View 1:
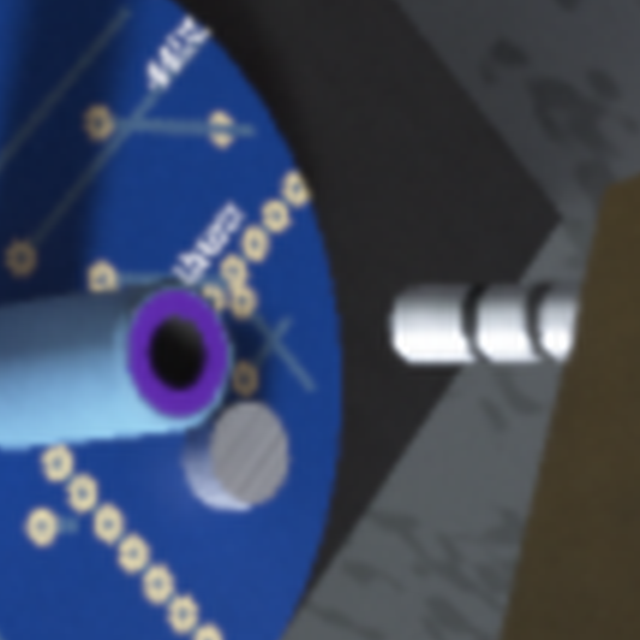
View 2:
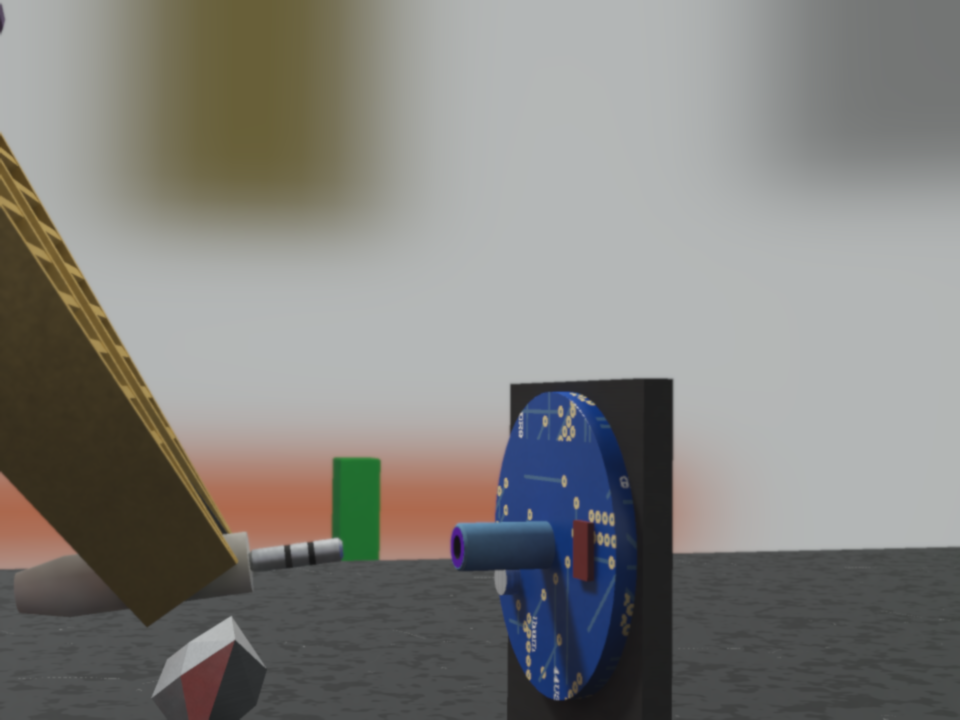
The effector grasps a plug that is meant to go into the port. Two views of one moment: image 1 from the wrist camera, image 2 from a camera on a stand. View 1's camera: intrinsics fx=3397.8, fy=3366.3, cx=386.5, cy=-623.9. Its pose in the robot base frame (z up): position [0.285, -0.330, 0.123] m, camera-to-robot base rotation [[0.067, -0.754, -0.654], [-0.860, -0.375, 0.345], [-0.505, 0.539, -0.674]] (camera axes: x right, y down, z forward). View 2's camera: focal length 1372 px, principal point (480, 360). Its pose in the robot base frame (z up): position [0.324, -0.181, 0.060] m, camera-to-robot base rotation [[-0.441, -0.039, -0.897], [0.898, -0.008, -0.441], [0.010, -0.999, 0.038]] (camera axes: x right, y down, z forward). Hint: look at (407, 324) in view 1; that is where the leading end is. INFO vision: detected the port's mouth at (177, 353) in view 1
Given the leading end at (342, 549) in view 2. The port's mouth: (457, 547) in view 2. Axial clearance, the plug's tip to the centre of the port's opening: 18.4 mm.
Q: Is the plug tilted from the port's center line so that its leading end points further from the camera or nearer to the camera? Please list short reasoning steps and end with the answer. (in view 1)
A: If it were straight, the plug would be seen about 41° from end-on
It's seen about 55° from end-on
Its tail end leans 55 - 41 = 14° further from the camera, so its leading end points nearer to the camera
So: nearer

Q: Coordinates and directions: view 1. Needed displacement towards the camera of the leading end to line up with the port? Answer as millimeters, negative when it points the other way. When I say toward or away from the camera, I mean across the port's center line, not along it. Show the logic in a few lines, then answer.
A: View 1: leading end at (407, 324), port at (177, 353)
View 2: leading end at (342, 549), port at (457, 547)
Let g be the gap along the axis, d the offset away from view 1's camera, and s the offset downward in view 1
s ≈ 0.1 mm
In view 1 it looks 10.9 mm out along the axis: 0.6 g + 0.8 d = 10.9
In view 2 it looks 17.4 mm out along the axis: 0.94 g + 0.23 d + 0.23 s = 17.4
Solving: g = 18.6 mm, d = -0.3 mm
So: -0.3

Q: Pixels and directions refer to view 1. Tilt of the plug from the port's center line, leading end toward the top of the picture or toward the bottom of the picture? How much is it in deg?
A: 5° up
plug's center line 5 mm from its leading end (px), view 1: (495, 322)
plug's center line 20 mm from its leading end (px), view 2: (209, 567)
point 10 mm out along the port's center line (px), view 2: (395, 548)
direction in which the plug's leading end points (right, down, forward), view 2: [0.98, -0.12, 0.13]
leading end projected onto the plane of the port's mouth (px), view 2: (457, 546)
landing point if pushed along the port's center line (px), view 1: (175, 355)
